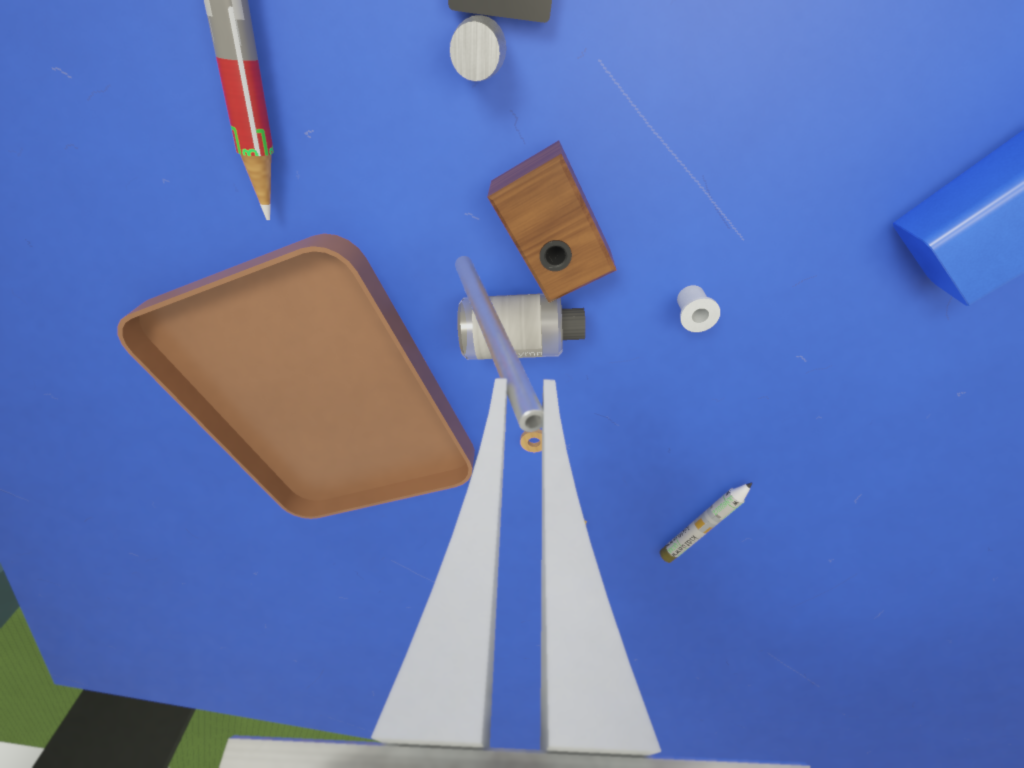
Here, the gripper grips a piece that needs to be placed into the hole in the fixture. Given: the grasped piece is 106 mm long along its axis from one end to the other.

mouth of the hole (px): [555, 256]
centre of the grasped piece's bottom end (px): [463, 264]
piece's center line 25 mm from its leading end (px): [474, 289]
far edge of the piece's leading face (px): [463, 272]
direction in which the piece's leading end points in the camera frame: [-0.25, -0.58, 0.77]
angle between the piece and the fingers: 21°
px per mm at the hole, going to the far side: 2.1
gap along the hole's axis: 12.6 mm
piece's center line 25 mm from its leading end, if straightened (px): [456, 290]
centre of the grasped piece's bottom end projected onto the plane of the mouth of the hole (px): [466, 252]
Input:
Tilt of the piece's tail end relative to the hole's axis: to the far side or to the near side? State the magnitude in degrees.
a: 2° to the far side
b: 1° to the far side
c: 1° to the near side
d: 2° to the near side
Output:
d
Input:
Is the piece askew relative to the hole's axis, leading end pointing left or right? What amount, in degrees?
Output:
17° left
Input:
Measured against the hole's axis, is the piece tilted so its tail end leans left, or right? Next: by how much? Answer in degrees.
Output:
17° right
